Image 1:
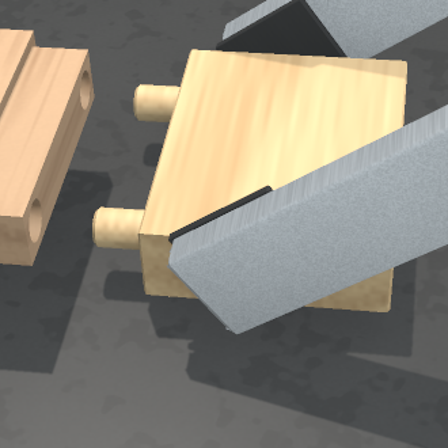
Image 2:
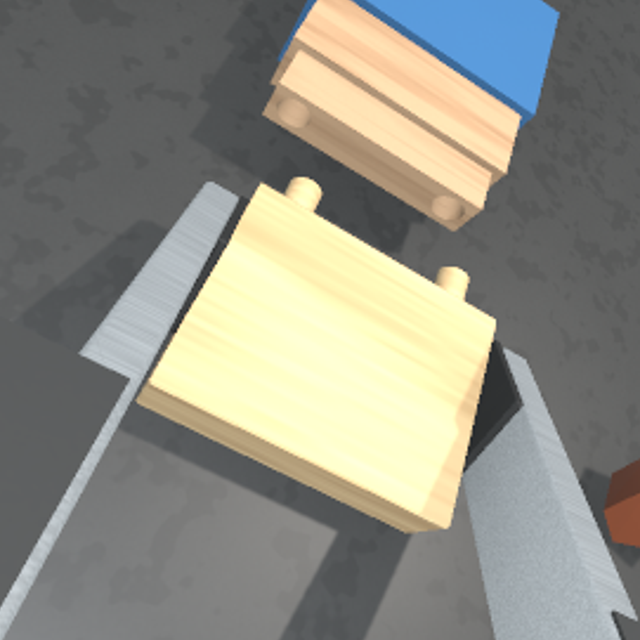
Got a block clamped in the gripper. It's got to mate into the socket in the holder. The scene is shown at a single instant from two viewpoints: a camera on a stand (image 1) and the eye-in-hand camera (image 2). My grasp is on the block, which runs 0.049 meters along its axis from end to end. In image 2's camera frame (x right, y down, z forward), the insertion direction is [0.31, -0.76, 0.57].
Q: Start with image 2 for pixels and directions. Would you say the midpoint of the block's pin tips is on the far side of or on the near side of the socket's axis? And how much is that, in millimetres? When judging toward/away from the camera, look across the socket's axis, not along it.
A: far side, 10.8 mm

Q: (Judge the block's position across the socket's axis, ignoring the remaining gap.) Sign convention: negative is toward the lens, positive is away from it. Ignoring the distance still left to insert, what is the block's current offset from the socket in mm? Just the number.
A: 10.8

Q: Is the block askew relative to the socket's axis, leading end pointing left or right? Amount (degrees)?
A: 0°

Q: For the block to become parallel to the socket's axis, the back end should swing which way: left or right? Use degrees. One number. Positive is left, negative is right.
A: 0

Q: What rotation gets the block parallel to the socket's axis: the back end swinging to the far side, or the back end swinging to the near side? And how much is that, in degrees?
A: 0°

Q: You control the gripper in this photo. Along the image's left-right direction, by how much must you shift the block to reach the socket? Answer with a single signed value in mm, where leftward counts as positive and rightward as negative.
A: +7.0 mm

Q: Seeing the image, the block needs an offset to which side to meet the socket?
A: The left

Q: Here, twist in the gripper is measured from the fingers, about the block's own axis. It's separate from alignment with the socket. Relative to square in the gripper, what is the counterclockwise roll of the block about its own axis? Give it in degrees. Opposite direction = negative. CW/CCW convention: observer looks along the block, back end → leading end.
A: 0

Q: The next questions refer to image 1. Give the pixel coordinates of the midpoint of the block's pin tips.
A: x=117, y=161

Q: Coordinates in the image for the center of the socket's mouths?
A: x=61, y=151

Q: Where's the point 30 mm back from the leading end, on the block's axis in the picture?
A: x=288, y=171

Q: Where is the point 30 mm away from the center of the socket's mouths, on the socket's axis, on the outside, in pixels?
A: x=241, y=162

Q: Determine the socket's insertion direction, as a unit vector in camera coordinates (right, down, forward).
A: [-0.99, -0.08, 0.10]

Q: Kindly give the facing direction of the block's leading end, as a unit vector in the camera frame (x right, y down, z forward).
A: [-0.99, -0.08, 0.10]

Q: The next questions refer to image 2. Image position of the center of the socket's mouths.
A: x=372, y=162

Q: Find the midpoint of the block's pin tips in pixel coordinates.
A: x=382, y=232

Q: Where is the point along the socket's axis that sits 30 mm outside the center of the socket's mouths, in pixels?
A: x=318, y=286

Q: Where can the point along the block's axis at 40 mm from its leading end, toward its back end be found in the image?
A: x=312, y=413

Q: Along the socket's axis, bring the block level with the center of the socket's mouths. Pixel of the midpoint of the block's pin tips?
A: x=391, y=208

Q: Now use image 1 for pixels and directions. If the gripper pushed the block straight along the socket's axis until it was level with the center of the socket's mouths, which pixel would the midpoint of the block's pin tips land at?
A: x=80, y=158

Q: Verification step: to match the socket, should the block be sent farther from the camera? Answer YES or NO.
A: NO

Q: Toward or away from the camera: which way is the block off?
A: Away from the camera
